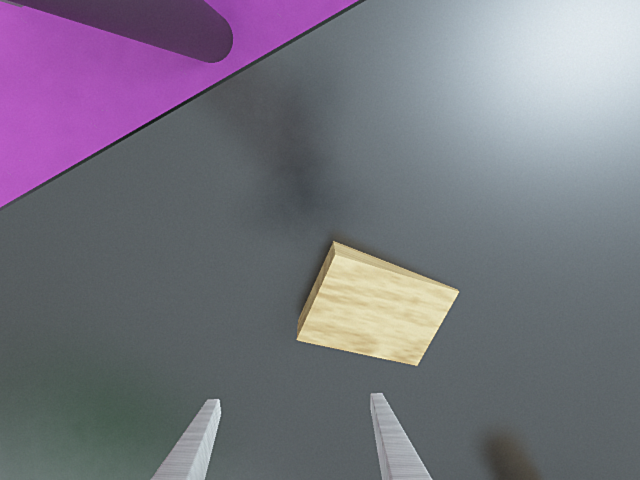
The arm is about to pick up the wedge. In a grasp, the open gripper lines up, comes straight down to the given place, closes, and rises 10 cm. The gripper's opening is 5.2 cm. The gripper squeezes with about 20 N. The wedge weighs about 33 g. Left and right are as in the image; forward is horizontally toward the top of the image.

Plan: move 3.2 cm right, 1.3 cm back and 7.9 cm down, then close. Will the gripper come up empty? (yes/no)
yes

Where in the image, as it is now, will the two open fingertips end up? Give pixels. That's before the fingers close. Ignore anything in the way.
(312, 323) and (410, 320)

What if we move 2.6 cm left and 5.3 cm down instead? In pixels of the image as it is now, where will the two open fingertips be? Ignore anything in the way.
(186, 327) and (298, 323)

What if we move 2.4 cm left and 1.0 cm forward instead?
(148, 383) and (302, 377)
